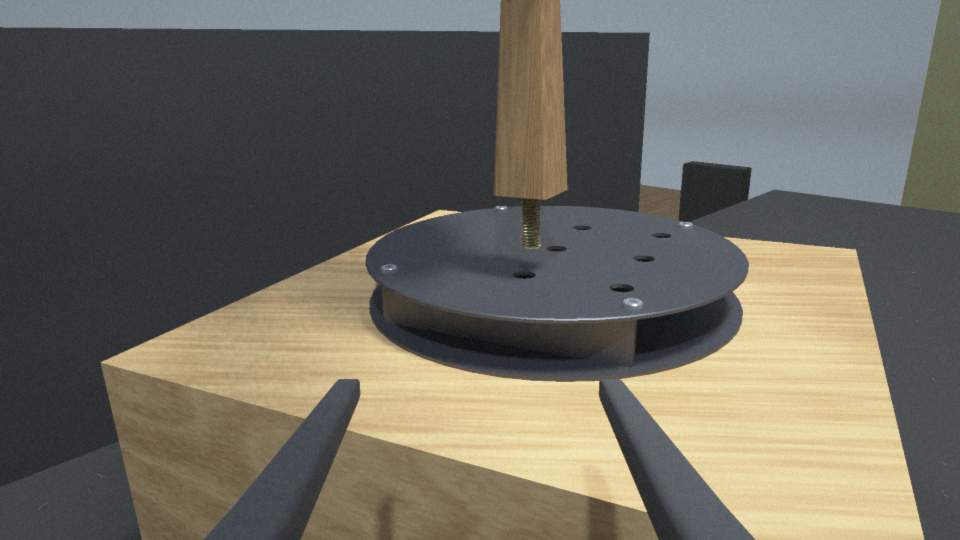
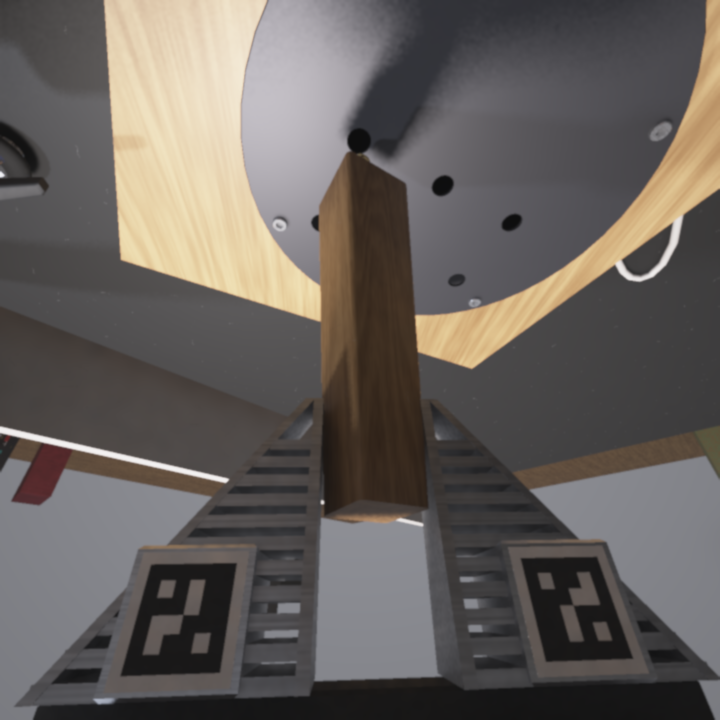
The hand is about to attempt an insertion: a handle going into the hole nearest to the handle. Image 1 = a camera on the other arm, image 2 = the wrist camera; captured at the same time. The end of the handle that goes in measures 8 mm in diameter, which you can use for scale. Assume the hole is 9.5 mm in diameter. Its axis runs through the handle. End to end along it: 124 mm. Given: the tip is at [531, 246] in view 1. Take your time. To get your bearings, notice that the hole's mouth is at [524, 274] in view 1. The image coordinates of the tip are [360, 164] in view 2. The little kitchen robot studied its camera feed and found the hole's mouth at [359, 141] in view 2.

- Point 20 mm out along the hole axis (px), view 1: [524, 227]
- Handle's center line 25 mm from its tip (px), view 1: [531, 185]
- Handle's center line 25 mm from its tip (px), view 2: [361, 201]
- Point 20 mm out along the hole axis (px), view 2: [359, 167]
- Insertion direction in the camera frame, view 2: [0.00, -0.82, 0.57]
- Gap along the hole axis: 11.9 mm
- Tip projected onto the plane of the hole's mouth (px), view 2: [360, 148]
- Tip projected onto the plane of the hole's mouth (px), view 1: [530, 274]
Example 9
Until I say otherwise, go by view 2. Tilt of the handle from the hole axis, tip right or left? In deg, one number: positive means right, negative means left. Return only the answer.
-0.9
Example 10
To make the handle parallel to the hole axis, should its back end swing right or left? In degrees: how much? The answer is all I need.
0.9° left
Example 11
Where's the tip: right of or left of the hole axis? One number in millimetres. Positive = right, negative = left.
0.4
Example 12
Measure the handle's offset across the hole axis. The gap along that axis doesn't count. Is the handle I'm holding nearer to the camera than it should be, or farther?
It's farther than it should be.
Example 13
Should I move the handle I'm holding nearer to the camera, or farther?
I should move it nearer.
